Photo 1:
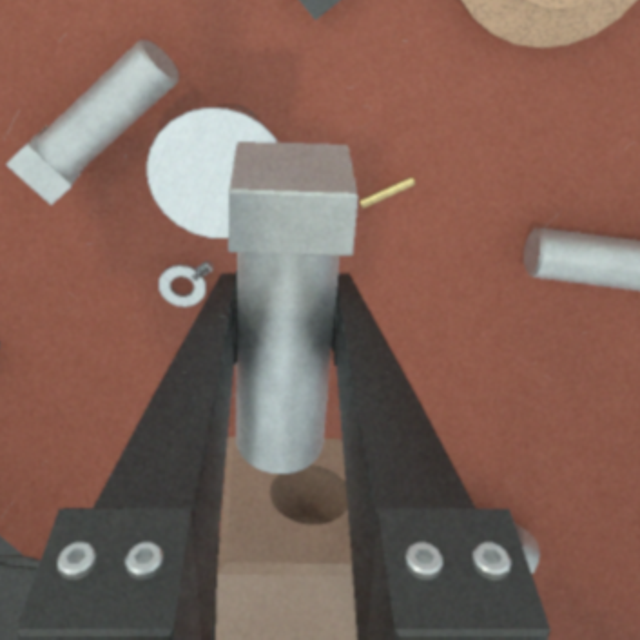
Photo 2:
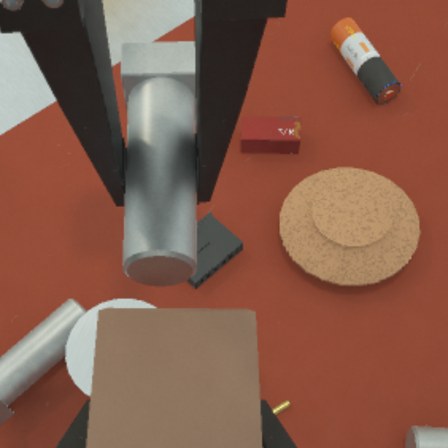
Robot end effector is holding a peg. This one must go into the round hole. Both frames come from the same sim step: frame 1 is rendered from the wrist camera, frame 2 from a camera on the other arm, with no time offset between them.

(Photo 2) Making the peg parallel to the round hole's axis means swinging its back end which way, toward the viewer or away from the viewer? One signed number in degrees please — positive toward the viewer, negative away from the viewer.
-6
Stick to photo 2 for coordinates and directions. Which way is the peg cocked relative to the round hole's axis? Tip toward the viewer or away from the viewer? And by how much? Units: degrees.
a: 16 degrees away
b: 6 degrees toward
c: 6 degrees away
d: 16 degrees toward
c
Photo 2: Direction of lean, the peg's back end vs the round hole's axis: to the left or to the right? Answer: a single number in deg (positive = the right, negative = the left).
-1
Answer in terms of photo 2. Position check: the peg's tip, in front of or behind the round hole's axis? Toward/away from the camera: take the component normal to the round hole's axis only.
In front
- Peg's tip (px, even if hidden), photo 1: (279, 442)
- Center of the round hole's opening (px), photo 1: (310, 493)
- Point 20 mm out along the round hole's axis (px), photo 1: (314, 436)
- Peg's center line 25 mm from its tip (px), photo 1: (283, 368)
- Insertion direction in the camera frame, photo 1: [-0.06, 0.93, 0.36]
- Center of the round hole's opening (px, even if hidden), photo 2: (192, 349)
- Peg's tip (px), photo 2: (159, 271)
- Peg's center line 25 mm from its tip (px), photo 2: (160, 202)
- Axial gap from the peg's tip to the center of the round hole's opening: 23 mm
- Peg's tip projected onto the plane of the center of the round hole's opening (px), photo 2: (157, 338)
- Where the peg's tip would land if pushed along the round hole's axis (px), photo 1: (275, 510)
